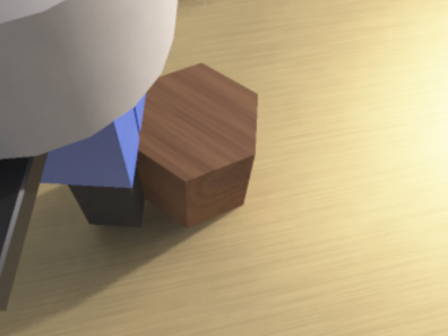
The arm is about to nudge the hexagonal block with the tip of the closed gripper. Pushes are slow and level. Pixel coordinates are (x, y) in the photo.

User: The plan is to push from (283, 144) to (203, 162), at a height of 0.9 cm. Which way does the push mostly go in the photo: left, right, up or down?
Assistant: left

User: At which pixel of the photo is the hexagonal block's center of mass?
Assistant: (194, 147)

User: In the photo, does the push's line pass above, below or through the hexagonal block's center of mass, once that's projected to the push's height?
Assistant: Through it

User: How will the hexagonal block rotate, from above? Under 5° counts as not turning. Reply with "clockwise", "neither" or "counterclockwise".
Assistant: neither
